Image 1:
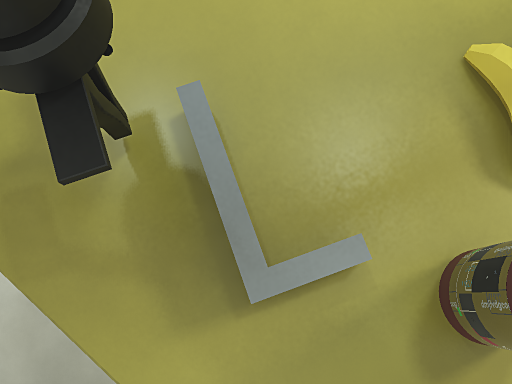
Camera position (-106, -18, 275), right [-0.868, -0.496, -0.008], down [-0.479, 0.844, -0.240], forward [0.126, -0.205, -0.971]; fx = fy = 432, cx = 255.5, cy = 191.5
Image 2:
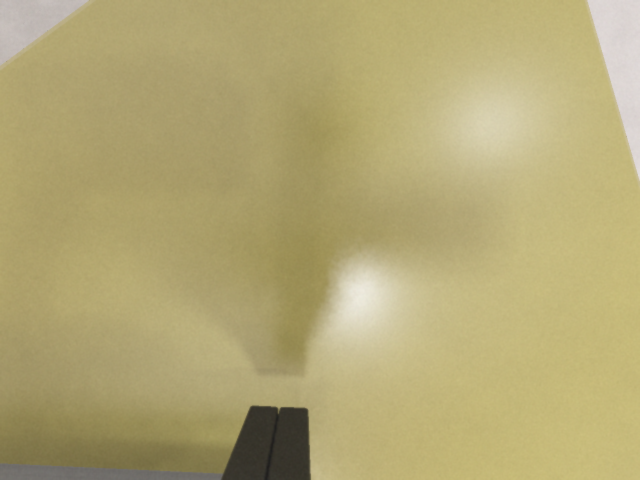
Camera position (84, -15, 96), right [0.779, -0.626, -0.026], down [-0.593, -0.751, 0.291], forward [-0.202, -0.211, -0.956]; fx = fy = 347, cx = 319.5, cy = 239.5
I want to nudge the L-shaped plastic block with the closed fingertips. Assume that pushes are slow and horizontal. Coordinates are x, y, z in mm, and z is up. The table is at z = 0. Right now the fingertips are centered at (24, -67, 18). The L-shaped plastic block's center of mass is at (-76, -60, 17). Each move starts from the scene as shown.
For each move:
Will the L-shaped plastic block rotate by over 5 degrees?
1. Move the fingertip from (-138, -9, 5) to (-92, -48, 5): No.
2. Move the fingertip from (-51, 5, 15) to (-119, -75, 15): Yes.
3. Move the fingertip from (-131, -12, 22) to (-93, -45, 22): No.
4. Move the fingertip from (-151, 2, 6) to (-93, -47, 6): No.
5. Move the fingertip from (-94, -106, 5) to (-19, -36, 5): Yes.
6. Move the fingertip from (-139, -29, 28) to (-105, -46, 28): No.
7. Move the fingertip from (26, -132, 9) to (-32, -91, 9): No.
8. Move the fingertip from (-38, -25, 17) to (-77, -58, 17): No.
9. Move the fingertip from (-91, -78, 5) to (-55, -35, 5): No.
